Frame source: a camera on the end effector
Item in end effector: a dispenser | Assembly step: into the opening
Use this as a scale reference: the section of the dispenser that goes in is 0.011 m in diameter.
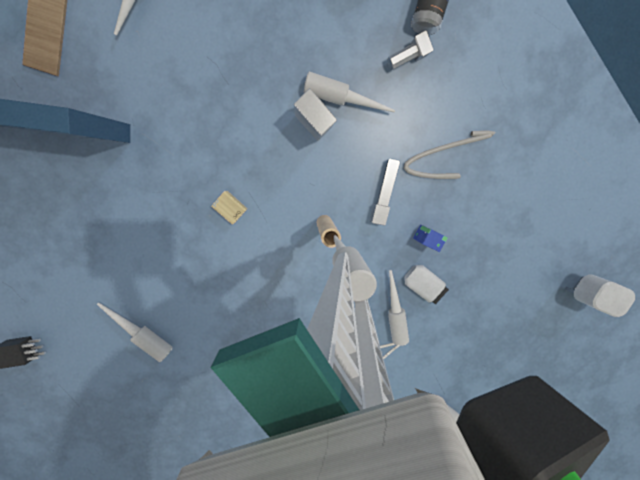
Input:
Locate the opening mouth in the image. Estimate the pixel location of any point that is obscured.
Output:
(331, 238)

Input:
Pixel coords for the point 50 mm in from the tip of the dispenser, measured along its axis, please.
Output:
(346, 259)

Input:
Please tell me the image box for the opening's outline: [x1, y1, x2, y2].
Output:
[323, 230, 338, 245]

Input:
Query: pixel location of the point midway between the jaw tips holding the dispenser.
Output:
(351, 270)

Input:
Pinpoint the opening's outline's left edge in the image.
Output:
(323, 238)

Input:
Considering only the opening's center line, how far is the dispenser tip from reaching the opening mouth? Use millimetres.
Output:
Can't tell exactly when looking along the axis: about 0 to 8 mm. A side view would help.

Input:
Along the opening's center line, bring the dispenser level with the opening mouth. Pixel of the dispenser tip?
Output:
(334, 236)

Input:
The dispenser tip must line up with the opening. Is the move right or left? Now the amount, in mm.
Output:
Left, 3.0 mm

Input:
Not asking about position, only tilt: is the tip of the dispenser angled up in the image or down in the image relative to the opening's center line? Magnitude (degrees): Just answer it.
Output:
Up, 5°

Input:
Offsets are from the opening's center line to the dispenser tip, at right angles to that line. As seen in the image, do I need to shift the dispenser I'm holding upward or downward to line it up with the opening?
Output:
downward

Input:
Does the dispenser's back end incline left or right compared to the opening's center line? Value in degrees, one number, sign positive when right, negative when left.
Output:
2

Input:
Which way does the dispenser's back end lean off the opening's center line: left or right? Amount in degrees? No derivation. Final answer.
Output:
Right, 2°
